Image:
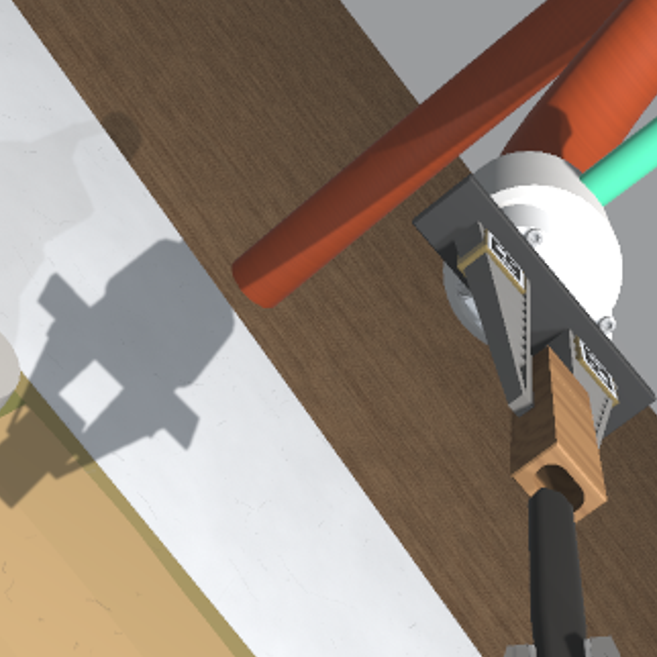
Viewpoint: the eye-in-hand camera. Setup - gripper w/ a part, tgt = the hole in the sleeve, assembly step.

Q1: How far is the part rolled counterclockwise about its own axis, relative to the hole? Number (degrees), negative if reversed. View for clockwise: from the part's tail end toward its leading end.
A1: 32

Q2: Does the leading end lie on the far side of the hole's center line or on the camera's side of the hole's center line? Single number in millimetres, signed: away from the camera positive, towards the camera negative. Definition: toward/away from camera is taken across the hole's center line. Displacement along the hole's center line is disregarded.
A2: -2.6

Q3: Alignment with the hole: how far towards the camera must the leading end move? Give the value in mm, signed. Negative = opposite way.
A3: -2.6

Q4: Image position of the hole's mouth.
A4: (559, 489)

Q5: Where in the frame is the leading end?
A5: (550, 495)

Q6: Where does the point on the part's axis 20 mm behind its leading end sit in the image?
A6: (554, 558)

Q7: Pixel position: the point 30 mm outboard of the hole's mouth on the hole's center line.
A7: (567, 584)

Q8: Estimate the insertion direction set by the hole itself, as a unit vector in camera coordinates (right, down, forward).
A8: [0.00, -0.22, 0.97]

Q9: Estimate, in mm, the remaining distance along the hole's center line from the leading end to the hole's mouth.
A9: 6.8 mm

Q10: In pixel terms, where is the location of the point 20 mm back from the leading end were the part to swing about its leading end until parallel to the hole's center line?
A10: (554, 558)

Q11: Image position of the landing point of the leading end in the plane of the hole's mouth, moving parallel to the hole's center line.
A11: (548, 477)

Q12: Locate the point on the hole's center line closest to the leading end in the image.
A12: (560, 507)

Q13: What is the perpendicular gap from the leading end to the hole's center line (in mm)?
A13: 3.1
